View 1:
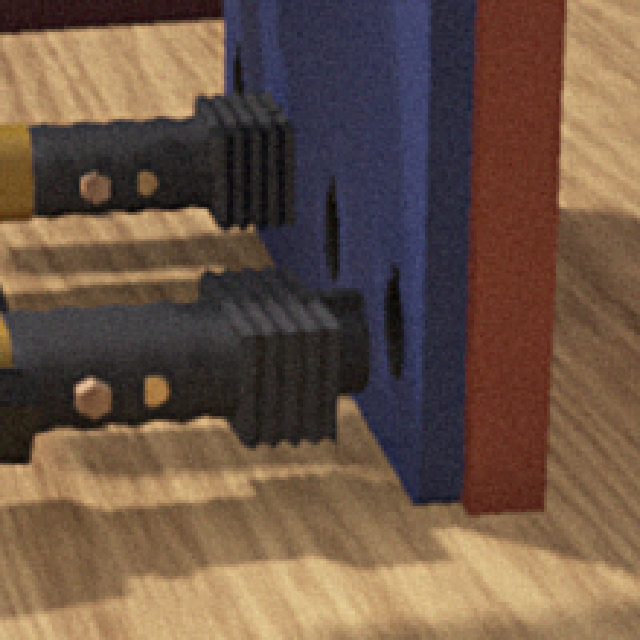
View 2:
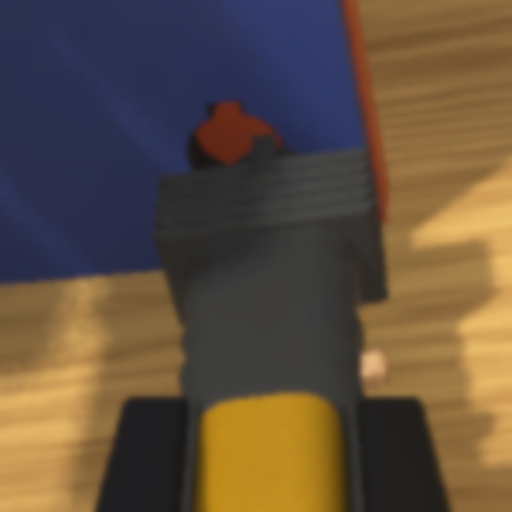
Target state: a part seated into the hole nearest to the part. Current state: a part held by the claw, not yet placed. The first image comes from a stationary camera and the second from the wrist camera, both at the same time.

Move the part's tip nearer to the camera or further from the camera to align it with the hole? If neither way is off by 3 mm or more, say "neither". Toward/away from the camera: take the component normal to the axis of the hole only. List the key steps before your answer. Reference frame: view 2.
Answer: View 2: leading end at (272, 179), hole at (236, 154)
View 1: leading end at (359, 348), hole at (394, 329)
Let g be the gap along the axis, d the offset away from view 2's camera, and s the offset to the right in view 2
s ≈ 5.7 mm
In view 2 it looks 2.7 mm out along the axis: 0.62 g + 0.79 d - 0.02 s = 2.7
In view 1 it looks 5.0 mm out along the axis: 0.98 g + 0.12 d - 0.16 s = 5.0
Solving: g = 6.2 mm, d = -1.3 mm
Answer: neither
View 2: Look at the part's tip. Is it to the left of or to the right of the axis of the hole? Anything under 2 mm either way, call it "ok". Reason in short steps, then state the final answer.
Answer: Leading end at (272, 179), hole at (236, 154)
Gap along the axis ≈ 6.2 mm
Pushed straight in, it lands at (276, 153)
Its miss has a component of 39.2 px to the right
Scale that way ≈ 6.85 px/mm
Offset = 39.2 / 6.85 = 5.7 mm
Answer: Right
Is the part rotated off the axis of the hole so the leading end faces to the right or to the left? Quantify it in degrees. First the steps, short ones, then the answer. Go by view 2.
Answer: Leading end at (272, 179)
50 mm back along its center line: (272, 437)
If it were straight, that would be at (239, 446)
The difference has a component of 31.8 px to the right
At about 8.57 px/mm, that's 31.8 / 8.57 = 3.7 mm
Its rear end leans asin(3.7 / 50) = 4° that way, so its leading end points to the left
Answer: 4° left
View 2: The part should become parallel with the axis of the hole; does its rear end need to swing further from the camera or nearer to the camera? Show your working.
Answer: If it were straight, the part would be seen about 39° from end-on
It's seen about 37° from end-on
Its rear end leans 39 - 37 = 2° nearer to the camera, so its leading end points further from the camera
Answer: Further
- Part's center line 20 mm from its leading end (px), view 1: (221, 357)
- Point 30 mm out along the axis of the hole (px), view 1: (186, 342)
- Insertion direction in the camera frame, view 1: [0.99, -0.07, 0.08]
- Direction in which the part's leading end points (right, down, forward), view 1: [0.98, -0.09, 0.16]
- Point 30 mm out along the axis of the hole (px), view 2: (214, 294)
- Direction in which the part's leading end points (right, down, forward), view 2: [0.00, -0.63, 0.78]
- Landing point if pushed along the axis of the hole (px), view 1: (402, 345)
